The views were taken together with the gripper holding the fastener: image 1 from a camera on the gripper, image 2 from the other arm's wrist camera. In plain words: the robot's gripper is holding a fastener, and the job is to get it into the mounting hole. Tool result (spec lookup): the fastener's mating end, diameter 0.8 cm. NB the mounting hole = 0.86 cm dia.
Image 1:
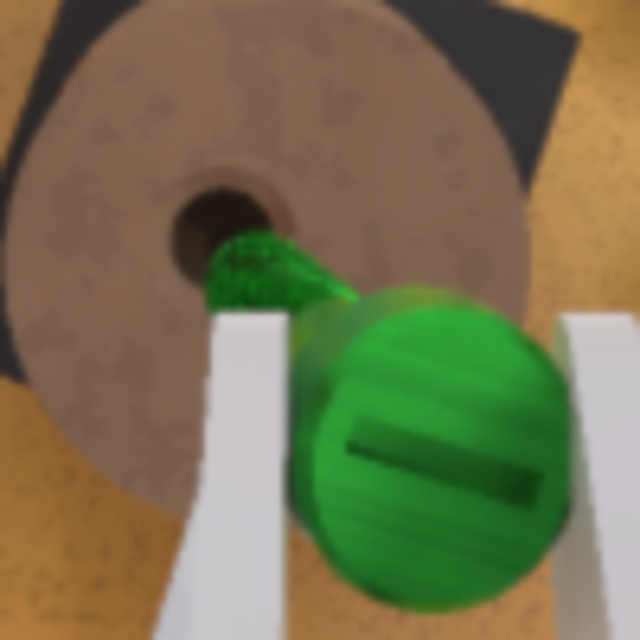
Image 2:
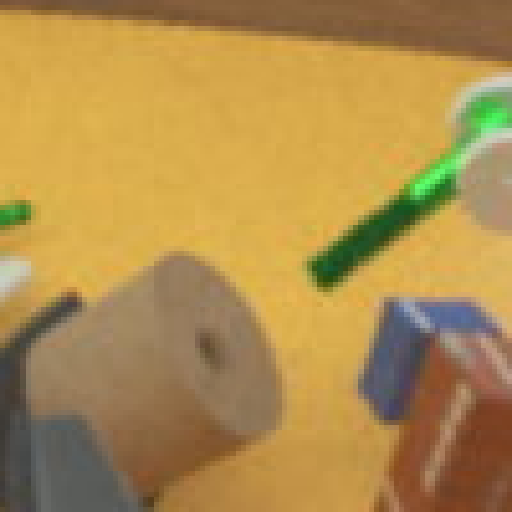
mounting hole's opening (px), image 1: (222, 244)
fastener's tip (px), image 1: (257, 288)
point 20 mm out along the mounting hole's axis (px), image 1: (222, 292)
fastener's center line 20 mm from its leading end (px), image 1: (319, 346)
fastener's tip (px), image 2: (315, 278)
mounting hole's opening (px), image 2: (216, 351)
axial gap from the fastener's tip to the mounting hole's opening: 25.6 mm
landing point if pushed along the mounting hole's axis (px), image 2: (213, 339)
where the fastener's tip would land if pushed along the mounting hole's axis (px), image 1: (252, 227)

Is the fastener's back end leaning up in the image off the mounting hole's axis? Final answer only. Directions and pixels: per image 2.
yes

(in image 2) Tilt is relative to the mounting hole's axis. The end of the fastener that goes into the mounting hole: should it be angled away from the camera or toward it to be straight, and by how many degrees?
Away from the camera, 9°

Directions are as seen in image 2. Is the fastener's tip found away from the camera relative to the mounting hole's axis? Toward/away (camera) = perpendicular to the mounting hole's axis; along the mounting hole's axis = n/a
yes

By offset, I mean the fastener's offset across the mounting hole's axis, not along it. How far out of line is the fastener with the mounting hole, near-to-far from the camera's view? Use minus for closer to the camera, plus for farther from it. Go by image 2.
+1.4 mm
